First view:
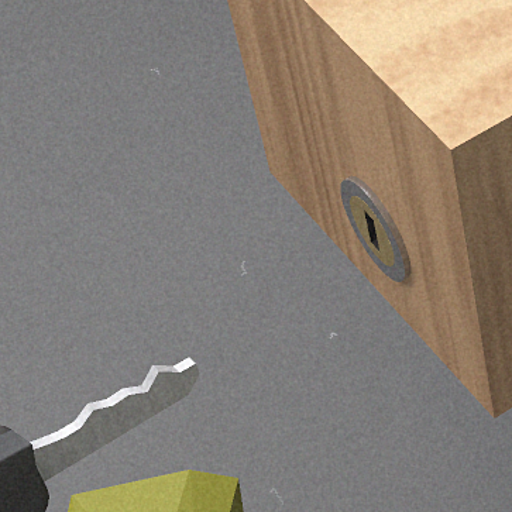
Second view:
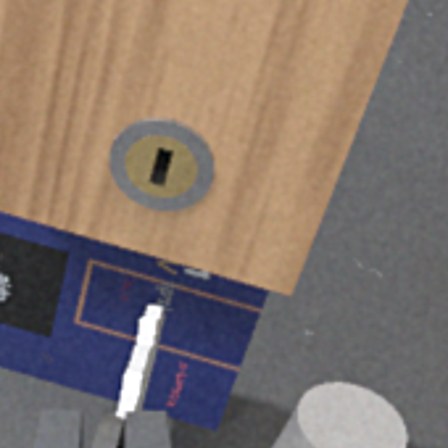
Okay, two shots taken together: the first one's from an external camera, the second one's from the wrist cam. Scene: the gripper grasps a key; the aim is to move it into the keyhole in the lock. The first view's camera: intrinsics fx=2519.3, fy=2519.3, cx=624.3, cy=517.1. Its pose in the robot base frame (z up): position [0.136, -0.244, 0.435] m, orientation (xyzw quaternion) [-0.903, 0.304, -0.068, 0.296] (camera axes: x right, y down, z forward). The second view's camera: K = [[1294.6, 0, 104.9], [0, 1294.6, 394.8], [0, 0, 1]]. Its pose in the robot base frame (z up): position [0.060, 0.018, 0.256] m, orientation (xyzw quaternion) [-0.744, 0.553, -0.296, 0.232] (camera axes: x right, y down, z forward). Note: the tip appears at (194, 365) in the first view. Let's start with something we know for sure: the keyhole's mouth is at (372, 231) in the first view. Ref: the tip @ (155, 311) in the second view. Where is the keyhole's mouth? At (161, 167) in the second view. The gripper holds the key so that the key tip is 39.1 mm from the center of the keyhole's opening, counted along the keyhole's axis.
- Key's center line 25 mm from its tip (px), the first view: (63, 443)
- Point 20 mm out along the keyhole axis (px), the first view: (272, 287)
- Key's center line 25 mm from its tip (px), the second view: (125, 420)
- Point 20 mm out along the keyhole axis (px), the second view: (139, 231)
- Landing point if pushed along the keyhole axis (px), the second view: (195, 175)
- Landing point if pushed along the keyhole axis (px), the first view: (392, 252)
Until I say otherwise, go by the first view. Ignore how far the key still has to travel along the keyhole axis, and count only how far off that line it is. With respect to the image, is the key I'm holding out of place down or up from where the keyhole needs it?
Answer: down
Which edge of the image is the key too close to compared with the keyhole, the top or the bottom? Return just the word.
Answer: bottom
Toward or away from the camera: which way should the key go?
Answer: Away from the camera
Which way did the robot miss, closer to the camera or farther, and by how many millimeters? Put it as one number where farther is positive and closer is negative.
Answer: -4.4 mm
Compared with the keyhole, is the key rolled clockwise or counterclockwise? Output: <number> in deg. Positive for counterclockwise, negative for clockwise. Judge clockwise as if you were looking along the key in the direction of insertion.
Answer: 12.1
